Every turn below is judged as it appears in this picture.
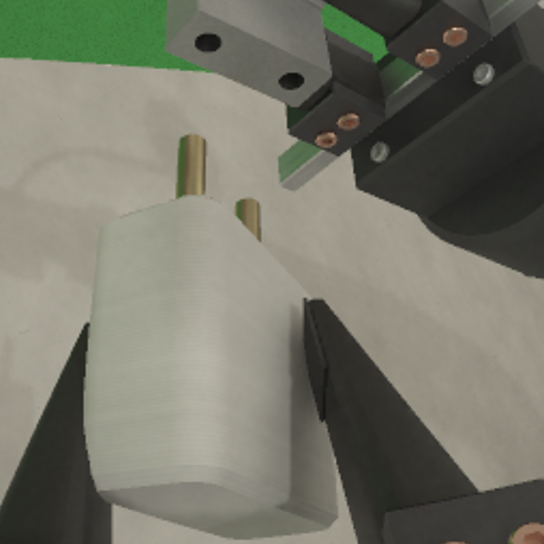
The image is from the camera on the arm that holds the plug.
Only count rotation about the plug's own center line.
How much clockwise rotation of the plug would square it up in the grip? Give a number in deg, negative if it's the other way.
27
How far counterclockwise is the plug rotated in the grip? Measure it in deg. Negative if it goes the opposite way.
27
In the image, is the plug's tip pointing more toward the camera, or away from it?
away
